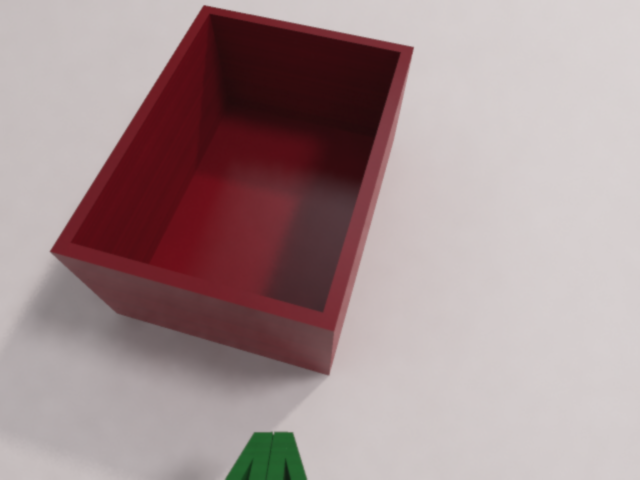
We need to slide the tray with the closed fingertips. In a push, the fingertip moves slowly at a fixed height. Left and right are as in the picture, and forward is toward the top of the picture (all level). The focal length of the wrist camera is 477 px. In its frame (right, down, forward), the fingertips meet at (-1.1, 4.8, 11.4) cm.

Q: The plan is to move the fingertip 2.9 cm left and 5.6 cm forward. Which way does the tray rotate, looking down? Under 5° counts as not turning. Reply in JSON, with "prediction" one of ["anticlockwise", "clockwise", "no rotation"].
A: {"prediction": "clockwise"}

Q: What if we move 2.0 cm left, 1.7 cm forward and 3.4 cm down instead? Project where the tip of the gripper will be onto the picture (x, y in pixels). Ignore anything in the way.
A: (222, 394)

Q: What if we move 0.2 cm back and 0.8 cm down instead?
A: (275, 454)
